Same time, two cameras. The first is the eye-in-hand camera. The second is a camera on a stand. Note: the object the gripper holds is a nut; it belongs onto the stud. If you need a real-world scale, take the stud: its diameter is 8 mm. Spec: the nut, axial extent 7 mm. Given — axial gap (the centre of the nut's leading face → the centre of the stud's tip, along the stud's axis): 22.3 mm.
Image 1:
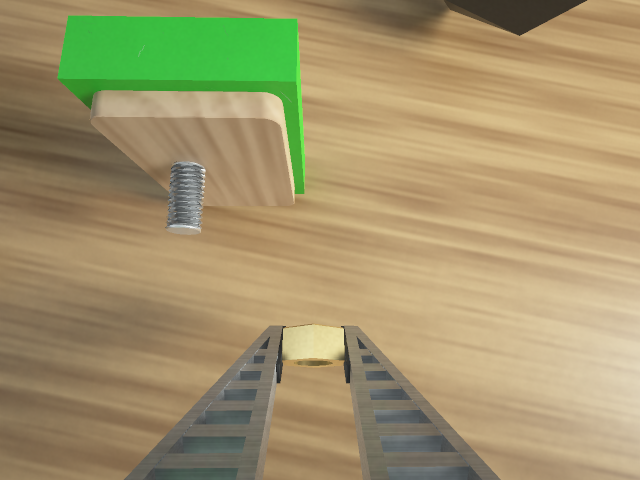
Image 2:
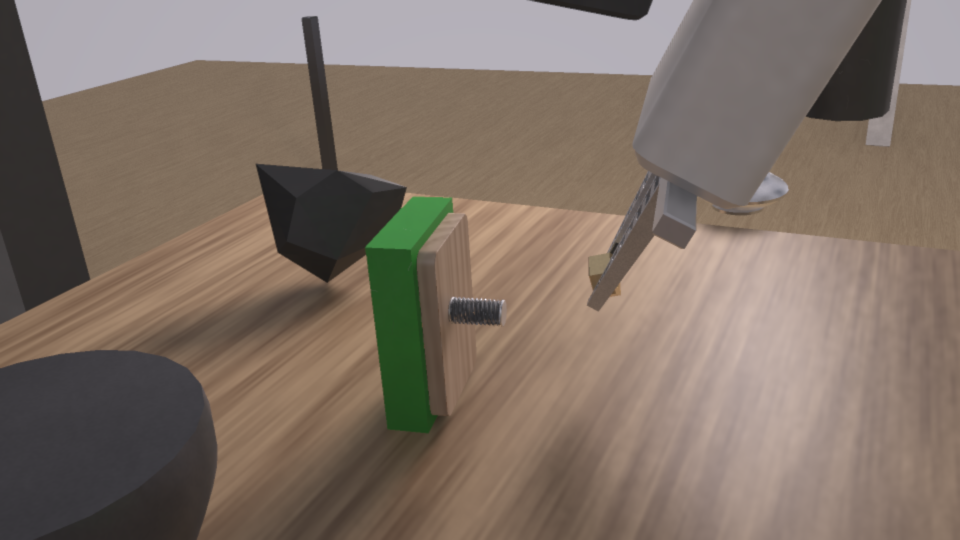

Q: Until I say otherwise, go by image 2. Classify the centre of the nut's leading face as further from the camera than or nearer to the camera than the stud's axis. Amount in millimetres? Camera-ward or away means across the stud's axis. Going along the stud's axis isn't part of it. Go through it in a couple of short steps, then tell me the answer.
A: Image 2: leading end at x=594, y=277, stud at x=504, y=313
Image 1: leading end at x=313, y=331, stud at x=183, y=231
Let g be the gap along the axis, d the offset away from image 2's camera, and s the offset downward in image 2
s ≈ -12.1 mm
In image 2 it looks 27.4 mm out along the axis: 0.98 g + 0.21 d + 0.01 s = 27.4
In image 1 it looks 28.5 mm across the axis (right is positive): 0.99 d - 0.11 s = 28.5
Solving: g = 22.2 mm, d = 27.4 mm
Answer: 27.4 mm further
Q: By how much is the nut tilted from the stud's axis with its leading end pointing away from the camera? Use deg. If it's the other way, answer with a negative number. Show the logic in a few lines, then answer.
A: If it were straight, the nut would be seen about 84° from end-on
It's seen about 78° from end-on
Its rear end leans 84 - 78 = 6° nearer to the camera, so its leading end points further from the camera
Answer: 6
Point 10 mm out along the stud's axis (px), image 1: x=180, y=274
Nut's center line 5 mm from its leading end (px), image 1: x=313, y=354
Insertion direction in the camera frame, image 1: [0.00, -0.98, 0.21]
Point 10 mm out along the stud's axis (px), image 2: x=538, y=315
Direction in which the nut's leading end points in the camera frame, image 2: [-0.92, 0.18, 0.34]
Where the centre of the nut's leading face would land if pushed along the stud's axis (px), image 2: x=524, y=274
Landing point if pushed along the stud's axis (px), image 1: x=313, y=233
